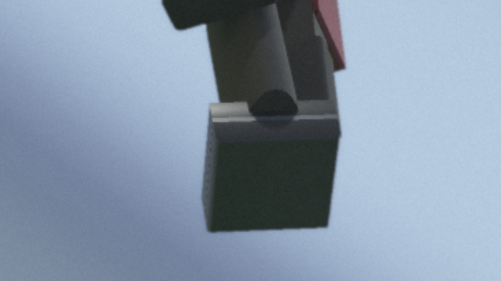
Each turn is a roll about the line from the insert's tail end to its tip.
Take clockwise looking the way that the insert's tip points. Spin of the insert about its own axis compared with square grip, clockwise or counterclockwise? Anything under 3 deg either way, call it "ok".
counterclockwise

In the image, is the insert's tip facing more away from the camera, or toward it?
toward

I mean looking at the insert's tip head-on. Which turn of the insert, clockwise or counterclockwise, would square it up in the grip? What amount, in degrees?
counterclockwise, 24 deg

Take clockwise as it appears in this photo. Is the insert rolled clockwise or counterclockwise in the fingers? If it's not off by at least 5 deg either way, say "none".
clockwise
